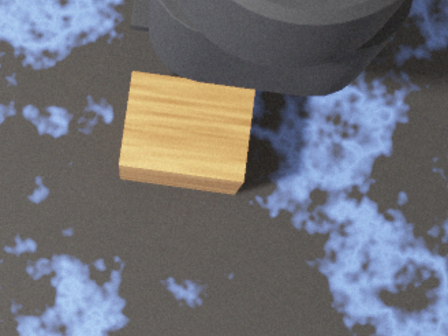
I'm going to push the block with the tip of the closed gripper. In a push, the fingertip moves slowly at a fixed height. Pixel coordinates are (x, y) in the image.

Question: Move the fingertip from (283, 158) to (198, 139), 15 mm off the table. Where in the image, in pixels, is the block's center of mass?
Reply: (185, 135)

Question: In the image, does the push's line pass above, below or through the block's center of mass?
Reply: Through it

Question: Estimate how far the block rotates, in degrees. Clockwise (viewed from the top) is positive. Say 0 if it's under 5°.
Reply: 0
